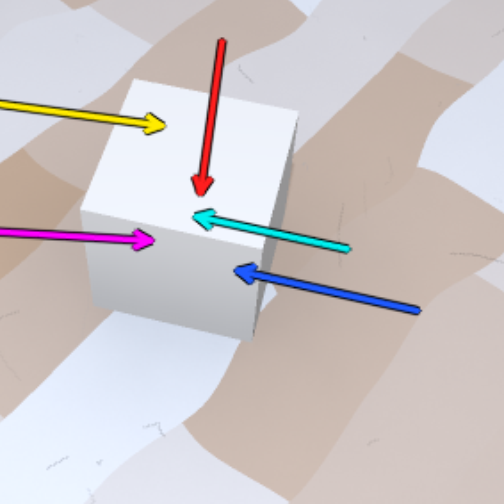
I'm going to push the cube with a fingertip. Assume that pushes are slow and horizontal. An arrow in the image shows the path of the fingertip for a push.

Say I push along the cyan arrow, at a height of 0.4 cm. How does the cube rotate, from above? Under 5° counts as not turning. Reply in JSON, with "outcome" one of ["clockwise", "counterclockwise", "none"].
{"outcome": "counterclockwise"}
